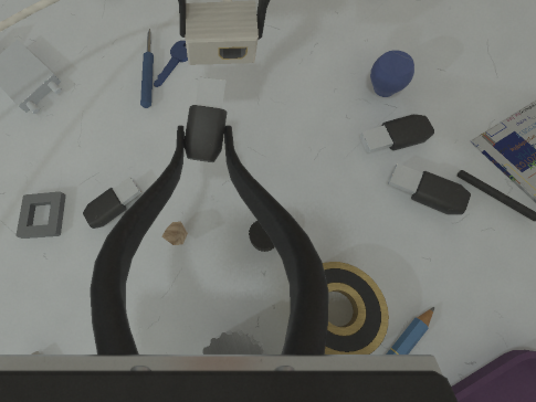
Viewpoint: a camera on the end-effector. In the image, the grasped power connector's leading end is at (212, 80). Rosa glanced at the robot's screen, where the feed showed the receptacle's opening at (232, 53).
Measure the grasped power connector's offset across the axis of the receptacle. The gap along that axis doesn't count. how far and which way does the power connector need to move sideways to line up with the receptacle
10.5 mm right
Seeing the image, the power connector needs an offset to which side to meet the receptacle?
The right
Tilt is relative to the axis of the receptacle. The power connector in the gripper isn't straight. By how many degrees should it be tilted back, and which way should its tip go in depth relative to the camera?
15°, tip away from the camera
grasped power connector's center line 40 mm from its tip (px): (200, 160)
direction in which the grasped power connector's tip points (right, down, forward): [0.15, -0.98, 0.15]
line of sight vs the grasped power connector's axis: 72°
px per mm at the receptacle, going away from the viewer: 1.2
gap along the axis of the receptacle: 16.6 mm
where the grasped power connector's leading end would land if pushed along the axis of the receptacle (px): (212, 53)
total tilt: 18°
